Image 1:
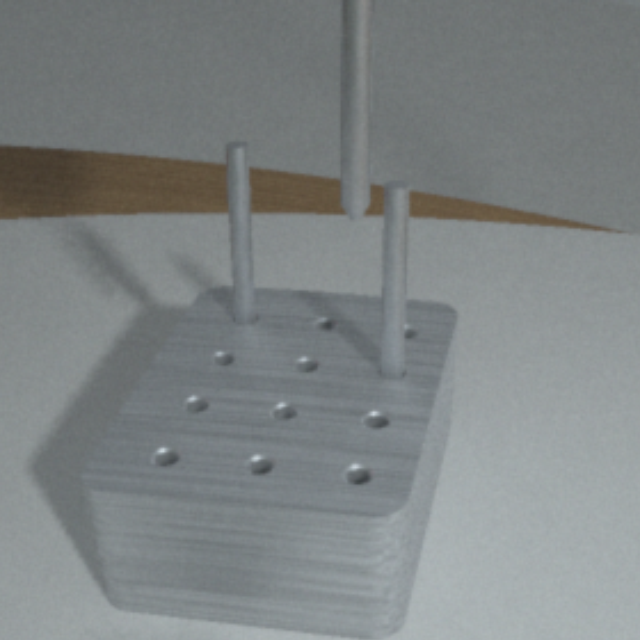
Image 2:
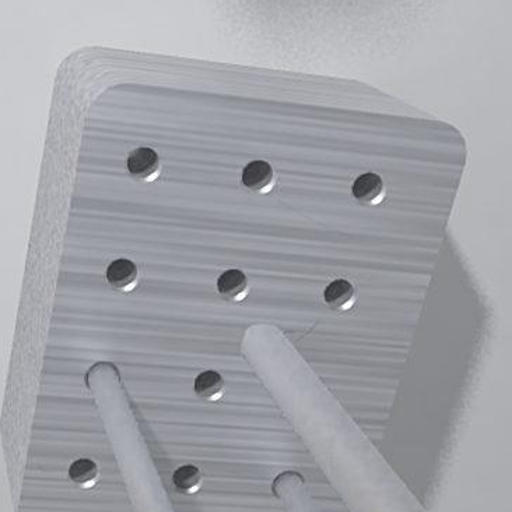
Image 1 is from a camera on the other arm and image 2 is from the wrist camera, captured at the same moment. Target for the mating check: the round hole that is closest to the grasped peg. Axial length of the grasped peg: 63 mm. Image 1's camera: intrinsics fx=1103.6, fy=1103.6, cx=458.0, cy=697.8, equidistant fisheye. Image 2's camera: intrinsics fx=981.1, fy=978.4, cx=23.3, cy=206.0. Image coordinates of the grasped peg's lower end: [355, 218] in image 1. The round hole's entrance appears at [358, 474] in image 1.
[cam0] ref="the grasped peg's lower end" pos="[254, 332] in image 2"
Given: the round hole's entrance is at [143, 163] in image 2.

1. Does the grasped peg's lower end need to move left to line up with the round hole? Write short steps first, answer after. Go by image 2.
Leading end at [254, 332], round hole at [143, 163]
Gap along the axis ≈ 56.9 mm
Pushed straight in, it lands at [147, 189]
Its miss has a component of 4.6 px right
Scale that way ≈ 5.49 px/mm
Offset = 4.6 / 5.49 = 0.8 mm
Answer: yes

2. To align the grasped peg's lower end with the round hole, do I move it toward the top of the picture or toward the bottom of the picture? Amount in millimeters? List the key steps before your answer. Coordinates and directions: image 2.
Leading end at [254, 332], round hole at [143, 163]
Gap along the axis ≈ 56.9 mm
Pushed straight in, it lands at [147, 189]
Its miss has a component of 25.7 px toward the bottom of the picture
Scale that way ≈ 5.32 px/mm
Offset = 25.7 / 5.32 = 4.8 mm
Answer: 4.8 mm up
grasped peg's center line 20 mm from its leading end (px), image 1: [356, 119]
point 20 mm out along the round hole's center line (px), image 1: [357, 395]
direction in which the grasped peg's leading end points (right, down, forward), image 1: [-0.05, 0.67, 0.74]
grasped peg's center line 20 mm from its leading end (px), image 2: [317, 417]
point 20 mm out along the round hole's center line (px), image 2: [173, 200]
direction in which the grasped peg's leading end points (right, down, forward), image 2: [-0.12, -0.33, 0.94]
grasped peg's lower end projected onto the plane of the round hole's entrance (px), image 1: [355, 461]

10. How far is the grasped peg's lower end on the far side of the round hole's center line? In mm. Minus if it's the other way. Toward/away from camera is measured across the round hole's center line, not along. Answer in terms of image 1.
+4.9
